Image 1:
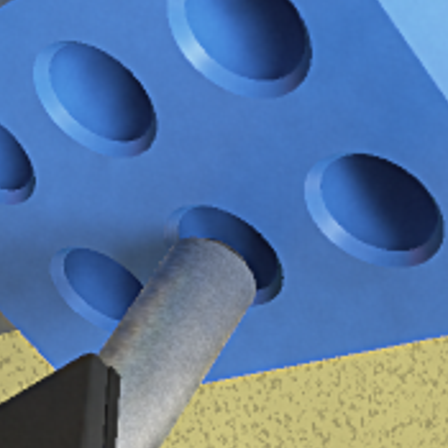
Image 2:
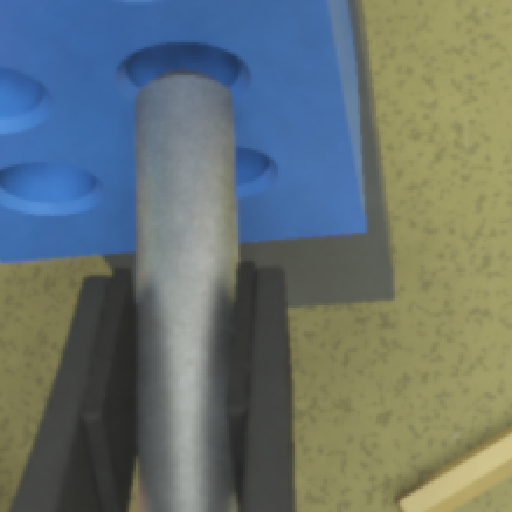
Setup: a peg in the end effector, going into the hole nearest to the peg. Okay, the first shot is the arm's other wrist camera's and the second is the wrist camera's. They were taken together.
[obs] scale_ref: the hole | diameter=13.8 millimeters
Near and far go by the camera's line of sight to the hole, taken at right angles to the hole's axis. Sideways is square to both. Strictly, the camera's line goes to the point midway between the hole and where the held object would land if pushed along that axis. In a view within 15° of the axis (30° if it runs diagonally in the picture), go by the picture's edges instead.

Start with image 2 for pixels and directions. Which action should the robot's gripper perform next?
It's lined up and straight, so slide it straight in.
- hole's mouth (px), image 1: (222, 256)
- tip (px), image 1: (219, 263)
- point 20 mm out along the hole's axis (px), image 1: (143, 372)
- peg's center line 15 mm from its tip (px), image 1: (161, 351)
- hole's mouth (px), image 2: (183, 80)
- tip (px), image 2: (183, 88)
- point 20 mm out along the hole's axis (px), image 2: (184, 231)
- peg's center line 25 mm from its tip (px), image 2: (188, 280)
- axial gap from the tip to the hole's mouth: 1.2 mm
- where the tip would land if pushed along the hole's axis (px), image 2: (183, 79)
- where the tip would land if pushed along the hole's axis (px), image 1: (223, 256)
